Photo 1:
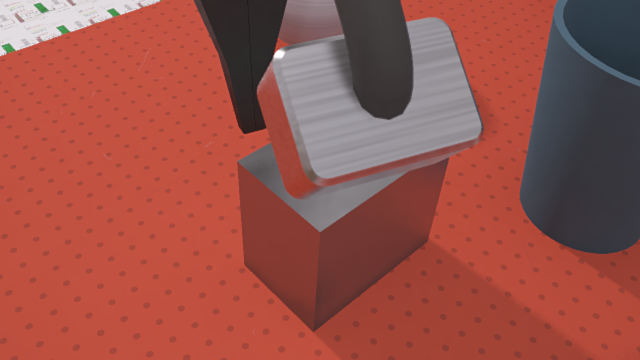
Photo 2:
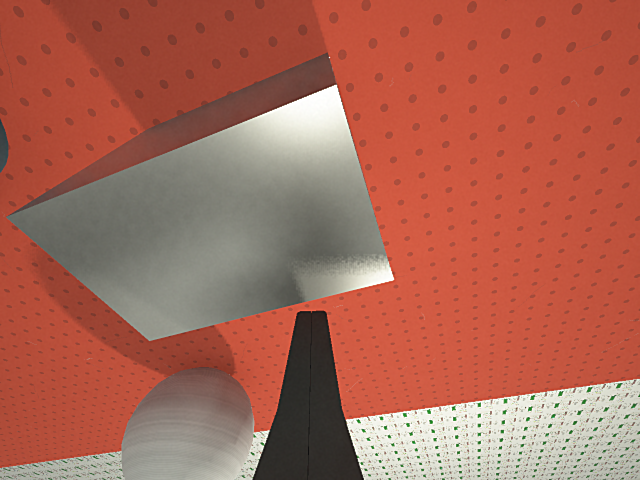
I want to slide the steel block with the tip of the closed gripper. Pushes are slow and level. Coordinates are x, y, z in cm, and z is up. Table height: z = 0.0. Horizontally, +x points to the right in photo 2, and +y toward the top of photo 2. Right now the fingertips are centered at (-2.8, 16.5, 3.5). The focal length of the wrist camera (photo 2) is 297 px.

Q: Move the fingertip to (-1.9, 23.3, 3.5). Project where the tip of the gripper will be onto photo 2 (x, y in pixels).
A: (341, 150)

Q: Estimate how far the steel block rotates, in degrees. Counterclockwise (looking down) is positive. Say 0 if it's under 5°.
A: 35

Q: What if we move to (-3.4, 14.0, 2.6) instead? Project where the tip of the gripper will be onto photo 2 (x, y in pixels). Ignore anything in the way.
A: (300, 334)
